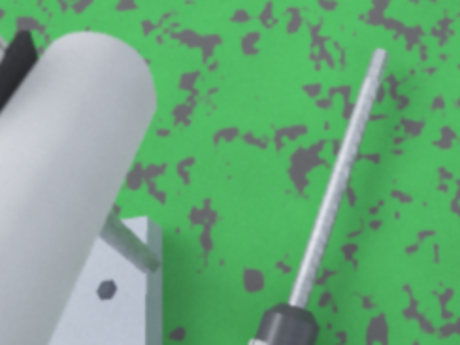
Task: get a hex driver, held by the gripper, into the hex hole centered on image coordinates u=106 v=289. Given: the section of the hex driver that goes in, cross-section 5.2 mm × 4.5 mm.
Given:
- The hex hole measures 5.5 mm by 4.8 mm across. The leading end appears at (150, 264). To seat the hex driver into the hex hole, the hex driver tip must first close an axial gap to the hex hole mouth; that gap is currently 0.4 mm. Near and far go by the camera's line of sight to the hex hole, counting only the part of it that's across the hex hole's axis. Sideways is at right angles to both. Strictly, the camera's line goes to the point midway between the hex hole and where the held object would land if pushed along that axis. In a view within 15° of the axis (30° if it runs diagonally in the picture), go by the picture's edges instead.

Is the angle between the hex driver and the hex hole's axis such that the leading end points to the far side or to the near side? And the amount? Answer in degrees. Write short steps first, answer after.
Leading end at (150, 264)
30 mm back along its center line: (121, 238)
If it were straight, that would be at (107, 239)
The difference has a component of 11.3 px to the near side
At about 4.3 px/mm, that's 11.3 / 4.3 = 2.6 mm
Its back end leans asin(2.6 / 30) = 5° that way, so its leading end points to the far side
=> 5 deg to the far side
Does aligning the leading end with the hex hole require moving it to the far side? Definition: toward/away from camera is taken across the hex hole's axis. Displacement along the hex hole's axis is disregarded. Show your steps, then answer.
Leading end at (150, 264), hex hole at (106, 289)
Gap along the axis ≈ 0.4 mm
Pushed straight in, it lands at (151, 264)
Its miss has a component of 25.8 px to the near side
Scale that way ≈ 3.78 px/mm
Offset = 25.8 / 3.78 = 6.8 mm
=> yes
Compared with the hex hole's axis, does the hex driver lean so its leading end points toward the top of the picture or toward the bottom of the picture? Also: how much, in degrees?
3 deg down
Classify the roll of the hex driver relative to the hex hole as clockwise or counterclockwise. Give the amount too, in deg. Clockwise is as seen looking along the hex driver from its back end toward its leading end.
8 deg clockwise
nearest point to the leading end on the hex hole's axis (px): (106, 289)
